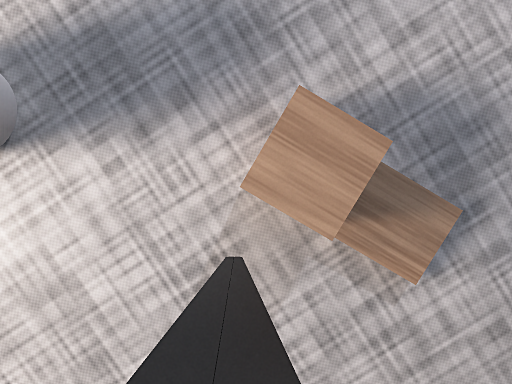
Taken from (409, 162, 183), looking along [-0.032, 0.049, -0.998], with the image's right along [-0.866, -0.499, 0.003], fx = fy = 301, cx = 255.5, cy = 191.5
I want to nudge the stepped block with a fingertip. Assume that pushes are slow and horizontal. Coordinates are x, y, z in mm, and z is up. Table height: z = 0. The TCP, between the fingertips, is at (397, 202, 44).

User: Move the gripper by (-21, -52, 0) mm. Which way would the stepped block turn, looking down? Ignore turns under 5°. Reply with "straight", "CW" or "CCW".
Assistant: straight

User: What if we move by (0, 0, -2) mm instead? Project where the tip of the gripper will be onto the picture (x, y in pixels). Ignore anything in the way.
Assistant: (234, 259)

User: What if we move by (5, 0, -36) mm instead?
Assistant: (231, 239)

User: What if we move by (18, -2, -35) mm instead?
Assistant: (213, 225)

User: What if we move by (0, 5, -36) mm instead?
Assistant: (234, 250)
